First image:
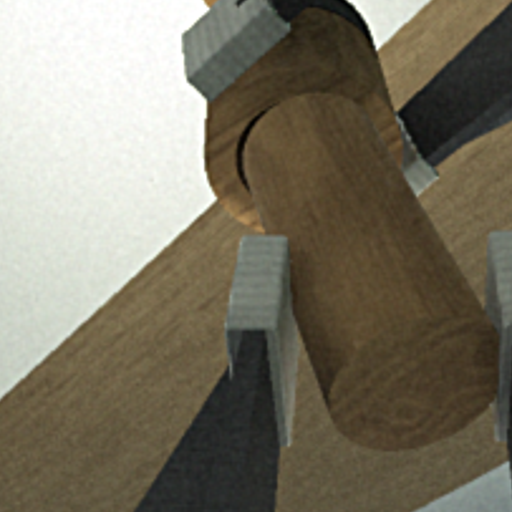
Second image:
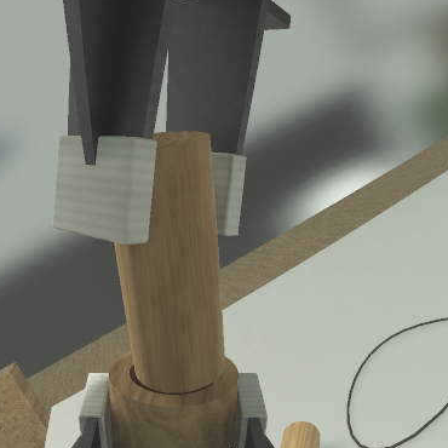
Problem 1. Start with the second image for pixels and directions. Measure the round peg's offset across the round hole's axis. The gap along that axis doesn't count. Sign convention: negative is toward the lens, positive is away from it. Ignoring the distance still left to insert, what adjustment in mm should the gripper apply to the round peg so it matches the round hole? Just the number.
3

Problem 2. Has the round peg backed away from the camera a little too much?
No

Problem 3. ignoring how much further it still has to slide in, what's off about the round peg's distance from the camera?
it's too close

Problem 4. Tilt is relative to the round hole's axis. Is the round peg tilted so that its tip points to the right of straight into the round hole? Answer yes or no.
yes

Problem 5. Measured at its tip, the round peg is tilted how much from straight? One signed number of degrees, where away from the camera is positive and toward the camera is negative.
+7°

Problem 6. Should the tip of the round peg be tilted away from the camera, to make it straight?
No

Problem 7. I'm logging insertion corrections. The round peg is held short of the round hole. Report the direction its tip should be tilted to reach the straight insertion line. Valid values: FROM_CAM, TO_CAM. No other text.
TO_CAM

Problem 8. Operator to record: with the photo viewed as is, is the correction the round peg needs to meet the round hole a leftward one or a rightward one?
Leftward

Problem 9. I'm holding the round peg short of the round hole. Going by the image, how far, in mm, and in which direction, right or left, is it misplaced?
2 mm, right
